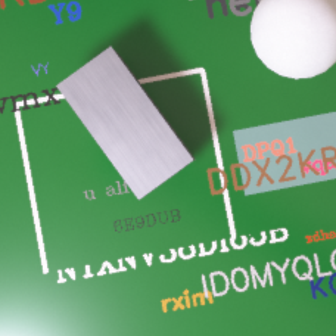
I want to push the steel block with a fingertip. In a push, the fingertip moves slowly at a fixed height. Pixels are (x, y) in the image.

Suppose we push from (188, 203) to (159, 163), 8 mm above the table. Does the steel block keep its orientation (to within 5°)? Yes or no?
Yes
